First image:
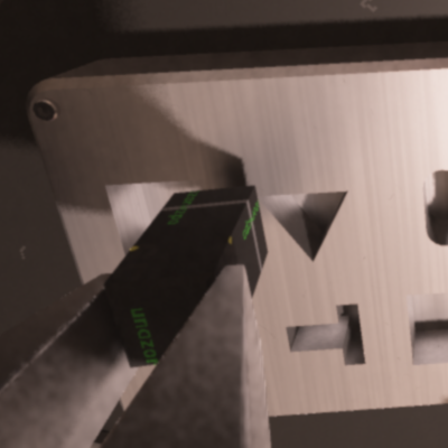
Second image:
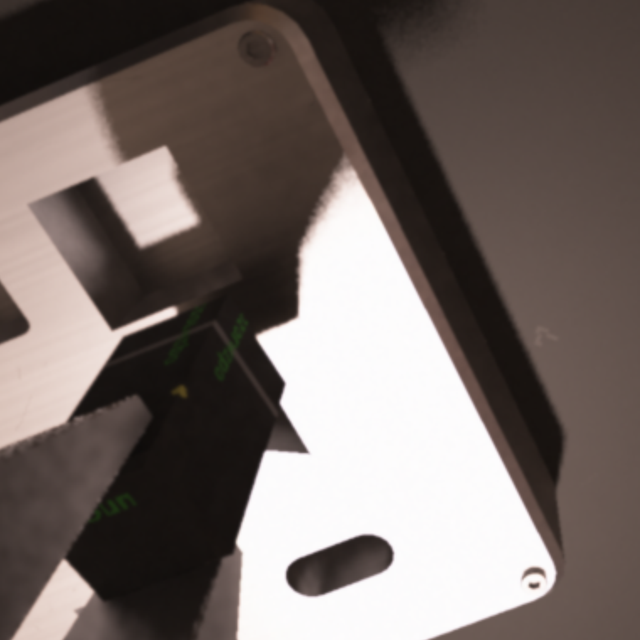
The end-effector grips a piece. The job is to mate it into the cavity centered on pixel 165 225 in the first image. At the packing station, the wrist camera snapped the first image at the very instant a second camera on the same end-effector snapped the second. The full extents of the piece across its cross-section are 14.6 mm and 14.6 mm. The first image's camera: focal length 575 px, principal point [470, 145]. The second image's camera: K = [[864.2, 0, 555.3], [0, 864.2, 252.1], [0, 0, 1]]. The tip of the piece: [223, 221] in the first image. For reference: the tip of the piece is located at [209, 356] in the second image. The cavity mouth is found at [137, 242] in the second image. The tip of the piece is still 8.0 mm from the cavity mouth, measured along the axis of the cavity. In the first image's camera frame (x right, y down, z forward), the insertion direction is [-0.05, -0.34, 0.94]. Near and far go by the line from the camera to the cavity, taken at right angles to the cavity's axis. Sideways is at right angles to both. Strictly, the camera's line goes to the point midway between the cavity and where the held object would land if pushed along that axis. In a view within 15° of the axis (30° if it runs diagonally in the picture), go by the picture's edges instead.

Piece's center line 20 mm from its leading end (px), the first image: [192, 279]
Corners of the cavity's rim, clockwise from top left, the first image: [105, 185], [204, 179], [222, 263], [129, 269]
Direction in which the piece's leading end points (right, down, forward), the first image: [-0.15, -0.35, 0.92]
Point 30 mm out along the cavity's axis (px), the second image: [23, 347]
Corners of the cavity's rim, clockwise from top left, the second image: [26, 204], [165, 146], [243, 278], [111, 332]
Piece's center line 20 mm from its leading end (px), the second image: [160, 458]
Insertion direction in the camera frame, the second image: [-0.08, -0.36, 0.93]
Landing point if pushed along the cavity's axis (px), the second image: [226, 328]
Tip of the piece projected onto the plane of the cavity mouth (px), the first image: [237, 203]
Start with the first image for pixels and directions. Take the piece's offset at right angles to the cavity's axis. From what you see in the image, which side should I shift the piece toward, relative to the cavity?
The left
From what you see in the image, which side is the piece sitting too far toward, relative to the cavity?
The right
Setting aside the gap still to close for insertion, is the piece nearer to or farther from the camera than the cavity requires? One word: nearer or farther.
nearer
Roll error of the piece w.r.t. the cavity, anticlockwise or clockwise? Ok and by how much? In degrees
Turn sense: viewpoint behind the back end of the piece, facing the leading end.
0°
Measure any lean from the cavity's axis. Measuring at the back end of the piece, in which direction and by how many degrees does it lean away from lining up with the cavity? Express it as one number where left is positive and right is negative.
-4°
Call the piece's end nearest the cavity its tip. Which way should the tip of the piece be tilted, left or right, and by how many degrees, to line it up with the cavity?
Right, 4 degrees
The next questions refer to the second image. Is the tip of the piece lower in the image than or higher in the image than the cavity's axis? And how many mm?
12.8 mm lower
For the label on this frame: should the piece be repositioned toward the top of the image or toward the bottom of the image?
Top
